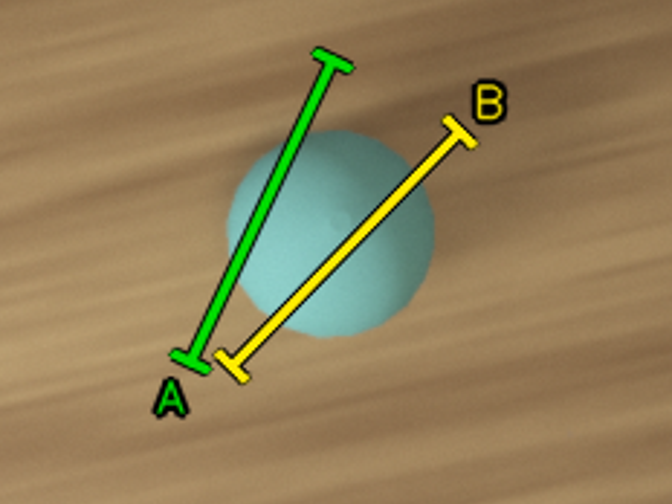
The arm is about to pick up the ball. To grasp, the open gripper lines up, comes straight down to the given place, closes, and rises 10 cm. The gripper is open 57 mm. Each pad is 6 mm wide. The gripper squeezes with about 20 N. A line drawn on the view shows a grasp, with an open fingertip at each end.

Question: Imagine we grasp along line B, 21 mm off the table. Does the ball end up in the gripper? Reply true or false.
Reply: true
